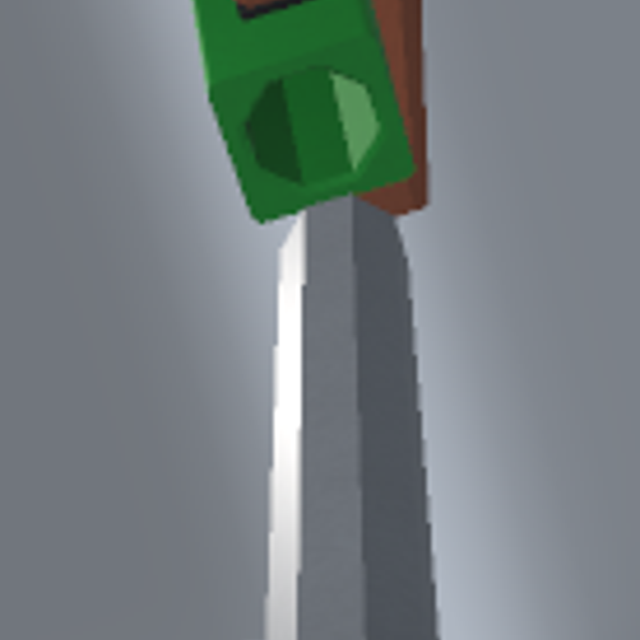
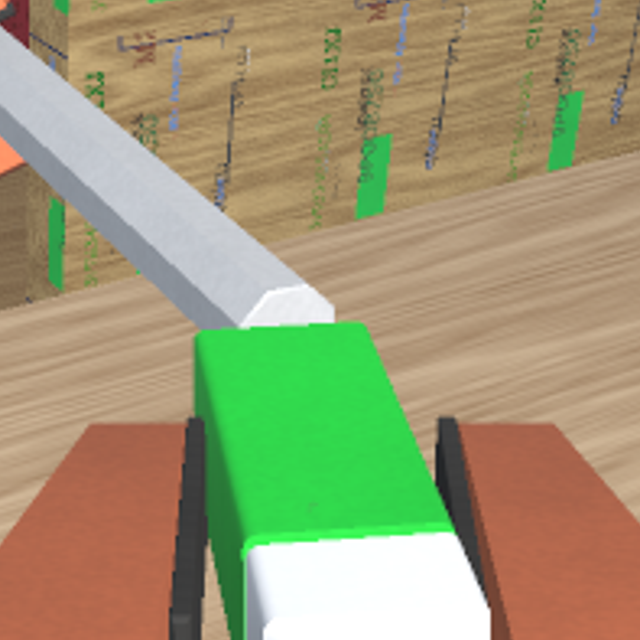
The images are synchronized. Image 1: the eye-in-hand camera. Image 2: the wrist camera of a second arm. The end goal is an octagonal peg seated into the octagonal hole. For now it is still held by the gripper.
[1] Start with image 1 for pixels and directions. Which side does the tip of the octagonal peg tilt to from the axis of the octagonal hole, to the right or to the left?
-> right

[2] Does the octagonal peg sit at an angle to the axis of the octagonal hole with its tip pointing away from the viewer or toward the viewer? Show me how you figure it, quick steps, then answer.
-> If it were straight, the octagonal peg would be seen about 36° from end-on
It's seen about 18° from end-on
Its rear end leans 36 - 18 = 18° toward the viewer, so its tip points away from the viewer
So: away

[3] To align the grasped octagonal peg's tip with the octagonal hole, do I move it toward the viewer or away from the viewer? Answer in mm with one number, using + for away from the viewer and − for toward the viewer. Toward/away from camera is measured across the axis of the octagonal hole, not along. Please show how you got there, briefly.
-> Image 1: tip at (344, 255), octagonal hole at (312, 131)
Image 2: tip at (288, 338), octagonal hole at (280, 406)
Let g be the gap along the axis, d the offset away from image 1's camera, and s the offset to the right in image 1
s ≈ 0.4 mm
In image 1 it looks 9.4 mm out along the axis: 0.55 g + 0.83 d = 9.4
In image 2 it looks 2.3 mm across the axis (right is positive): 0.98 d - 0.18 s = 2.3
Solving: g = 13.4 mm, d = 2.4 mm
So: -2.4

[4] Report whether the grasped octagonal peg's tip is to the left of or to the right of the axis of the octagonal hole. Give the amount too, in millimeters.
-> 0.4 mm right
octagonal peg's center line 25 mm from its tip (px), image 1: (347, 374)
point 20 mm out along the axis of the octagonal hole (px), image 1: (345, 283)
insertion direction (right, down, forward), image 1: [-0.12, -0.72, 0.69]
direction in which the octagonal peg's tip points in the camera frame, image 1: [0.00, -0.49, 0.87]
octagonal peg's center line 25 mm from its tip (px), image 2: (170, 232)
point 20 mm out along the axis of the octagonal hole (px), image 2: (249, 306)
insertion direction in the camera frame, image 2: [0.14, 0.48, -0.86]
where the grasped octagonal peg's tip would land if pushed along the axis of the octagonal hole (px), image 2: (312, 406)
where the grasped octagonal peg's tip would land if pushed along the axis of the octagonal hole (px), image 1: (323, 156)

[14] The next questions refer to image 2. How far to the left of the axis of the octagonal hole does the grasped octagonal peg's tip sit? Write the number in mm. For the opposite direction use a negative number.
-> -2.3

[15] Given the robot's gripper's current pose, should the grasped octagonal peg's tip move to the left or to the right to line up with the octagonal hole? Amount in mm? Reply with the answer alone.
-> 2.3 mm left

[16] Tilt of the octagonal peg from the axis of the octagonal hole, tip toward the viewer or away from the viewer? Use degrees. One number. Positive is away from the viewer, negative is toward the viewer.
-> 7
